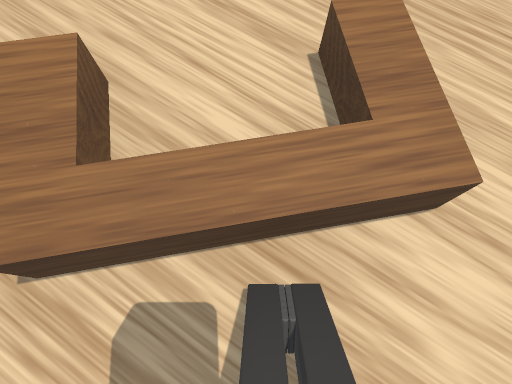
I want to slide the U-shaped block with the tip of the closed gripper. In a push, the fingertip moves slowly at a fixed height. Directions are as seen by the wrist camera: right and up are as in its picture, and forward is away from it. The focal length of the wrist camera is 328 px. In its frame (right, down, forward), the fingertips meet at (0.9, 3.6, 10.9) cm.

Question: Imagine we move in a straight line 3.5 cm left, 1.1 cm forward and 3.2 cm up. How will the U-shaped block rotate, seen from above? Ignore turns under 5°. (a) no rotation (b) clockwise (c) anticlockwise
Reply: b

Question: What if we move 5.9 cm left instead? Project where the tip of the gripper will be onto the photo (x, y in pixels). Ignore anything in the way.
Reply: (104, 300)
